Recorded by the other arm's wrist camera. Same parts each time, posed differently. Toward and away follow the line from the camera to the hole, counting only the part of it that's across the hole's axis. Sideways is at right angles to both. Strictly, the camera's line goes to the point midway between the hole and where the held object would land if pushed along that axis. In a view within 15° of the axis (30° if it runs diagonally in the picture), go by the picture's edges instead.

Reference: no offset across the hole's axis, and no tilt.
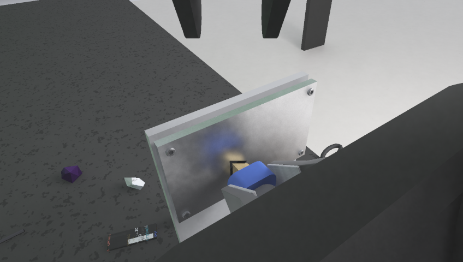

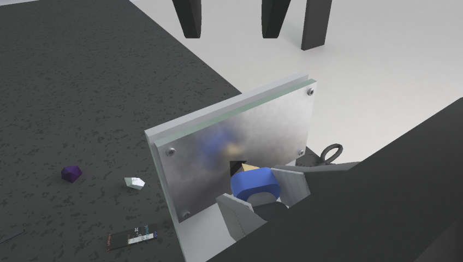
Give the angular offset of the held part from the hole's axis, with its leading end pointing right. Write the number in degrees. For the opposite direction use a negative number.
17
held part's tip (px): (247, 169)
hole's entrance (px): (235, 166)
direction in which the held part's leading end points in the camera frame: [-0.23, -0.59, 0.77]

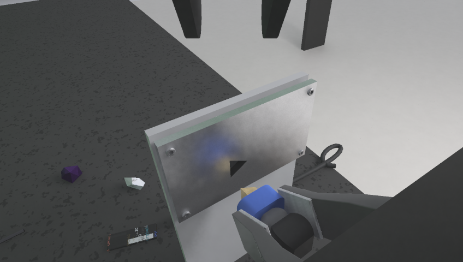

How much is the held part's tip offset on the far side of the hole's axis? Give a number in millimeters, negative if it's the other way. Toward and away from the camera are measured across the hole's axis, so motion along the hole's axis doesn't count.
12.1

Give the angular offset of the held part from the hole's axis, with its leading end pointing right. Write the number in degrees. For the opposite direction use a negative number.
-3
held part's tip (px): (245, 192)
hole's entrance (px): (235, 166)
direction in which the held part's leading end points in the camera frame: [-0.56, -0.44, 0.70]

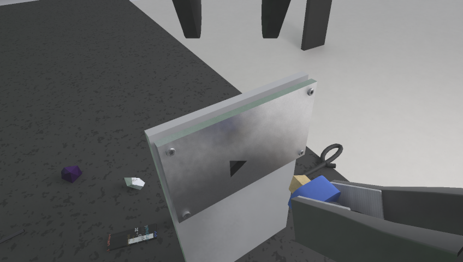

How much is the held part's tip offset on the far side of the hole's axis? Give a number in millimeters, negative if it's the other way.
11.1

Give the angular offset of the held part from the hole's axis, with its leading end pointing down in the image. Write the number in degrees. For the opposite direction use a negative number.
-4
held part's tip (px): (295, 179)
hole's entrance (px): (235, 166)
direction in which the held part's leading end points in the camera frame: [-0.54, -0.59, 0.60]

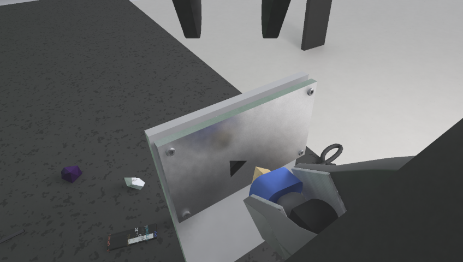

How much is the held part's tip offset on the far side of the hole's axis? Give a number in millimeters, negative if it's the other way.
-5.8

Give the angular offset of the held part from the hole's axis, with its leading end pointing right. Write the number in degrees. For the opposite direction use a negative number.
0
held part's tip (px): (258, 173)
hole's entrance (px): (235, 166)
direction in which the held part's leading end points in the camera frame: [-0.54, -0.51, 0.67]

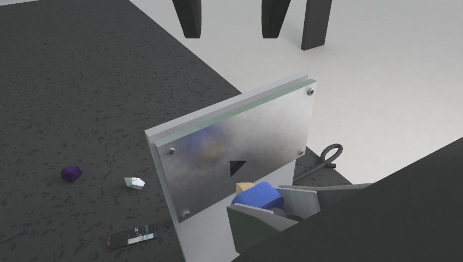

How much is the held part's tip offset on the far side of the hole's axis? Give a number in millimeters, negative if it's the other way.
-4.1

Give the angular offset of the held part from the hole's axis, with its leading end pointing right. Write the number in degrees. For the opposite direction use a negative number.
0
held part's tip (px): (241, 187)
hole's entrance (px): (235, 166)
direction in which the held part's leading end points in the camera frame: [-0.54, -0.51, 0.67]

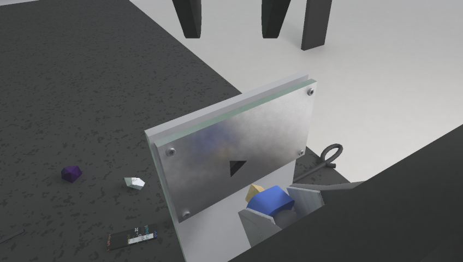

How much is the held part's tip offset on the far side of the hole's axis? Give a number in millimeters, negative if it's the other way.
5.5

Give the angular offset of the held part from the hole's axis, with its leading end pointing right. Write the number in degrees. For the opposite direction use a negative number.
-2
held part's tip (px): (252, 189)
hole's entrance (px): (235, 166)
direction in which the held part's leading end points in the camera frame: [-0.61, -0.54, 0.58]
